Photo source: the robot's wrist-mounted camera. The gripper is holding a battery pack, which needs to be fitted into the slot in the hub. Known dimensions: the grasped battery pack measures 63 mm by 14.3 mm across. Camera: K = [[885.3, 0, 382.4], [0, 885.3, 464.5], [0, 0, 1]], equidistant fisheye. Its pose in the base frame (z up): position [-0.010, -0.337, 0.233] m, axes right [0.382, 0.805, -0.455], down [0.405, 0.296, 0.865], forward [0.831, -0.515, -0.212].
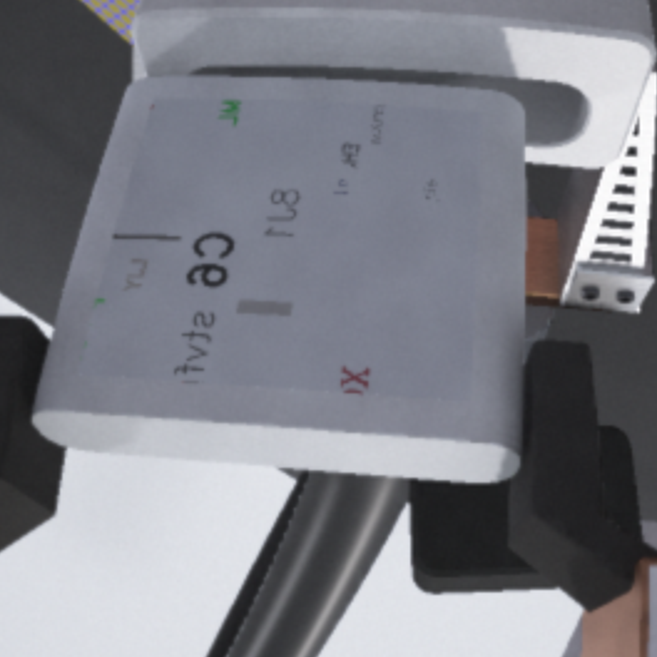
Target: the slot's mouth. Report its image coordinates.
(384, 104)
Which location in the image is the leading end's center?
(320, 109)
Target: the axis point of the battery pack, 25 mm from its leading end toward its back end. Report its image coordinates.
(299, 238)
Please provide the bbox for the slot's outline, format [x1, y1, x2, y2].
[184, 67, 587, 144]
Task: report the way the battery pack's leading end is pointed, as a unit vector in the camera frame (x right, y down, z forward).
[0.08, -0.93, 0.35]
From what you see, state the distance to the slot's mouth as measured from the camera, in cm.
14.3 cm
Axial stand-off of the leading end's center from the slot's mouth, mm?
2.7 mm
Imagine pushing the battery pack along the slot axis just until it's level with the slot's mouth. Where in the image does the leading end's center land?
(322, 97)
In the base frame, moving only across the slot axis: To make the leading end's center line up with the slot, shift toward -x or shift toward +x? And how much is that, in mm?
4.8 mm +x
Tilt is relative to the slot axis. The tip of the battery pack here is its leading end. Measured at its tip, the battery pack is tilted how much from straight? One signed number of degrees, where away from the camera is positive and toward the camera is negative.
+2°
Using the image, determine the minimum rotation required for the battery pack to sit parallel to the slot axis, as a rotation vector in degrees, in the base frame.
[0, 2, -1]
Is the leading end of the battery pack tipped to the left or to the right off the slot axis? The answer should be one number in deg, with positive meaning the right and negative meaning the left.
+1
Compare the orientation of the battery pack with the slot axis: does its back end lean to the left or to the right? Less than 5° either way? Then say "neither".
neither
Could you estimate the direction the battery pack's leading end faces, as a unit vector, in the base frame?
[-0.06, -0.39, -0.92]
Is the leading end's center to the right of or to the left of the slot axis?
Left
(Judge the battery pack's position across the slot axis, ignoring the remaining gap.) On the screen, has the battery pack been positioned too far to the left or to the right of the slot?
It has been positioned too far to the left.
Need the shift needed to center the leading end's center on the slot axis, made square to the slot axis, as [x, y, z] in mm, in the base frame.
[4.8, 7.7, -3.8]
